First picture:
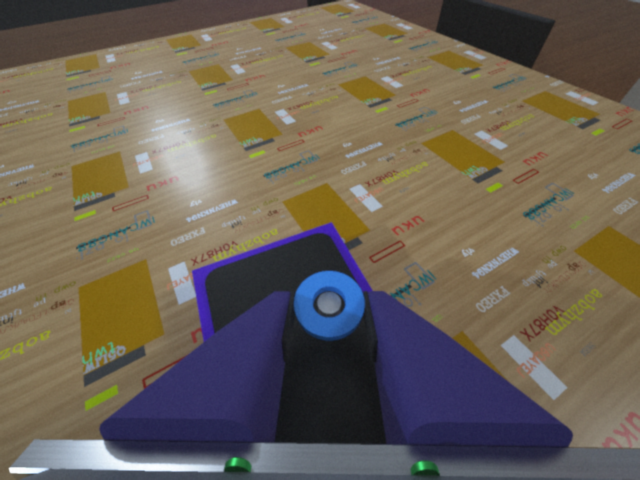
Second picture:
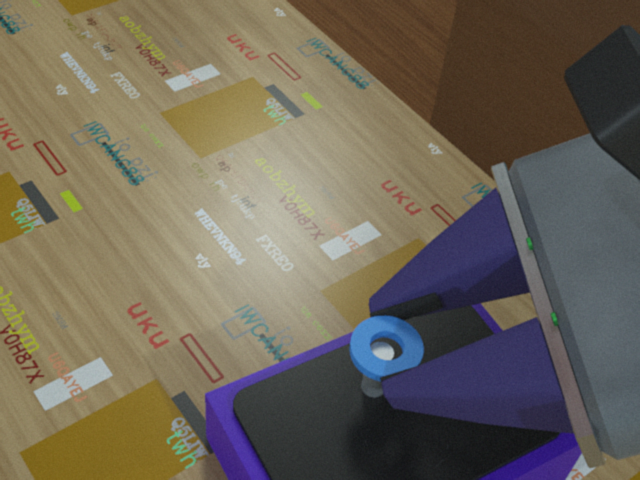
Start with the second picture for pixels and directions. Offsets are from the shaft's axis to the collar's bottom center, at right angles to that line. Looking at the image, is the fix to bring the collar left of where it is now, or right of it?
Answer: The fix is to bring it left.
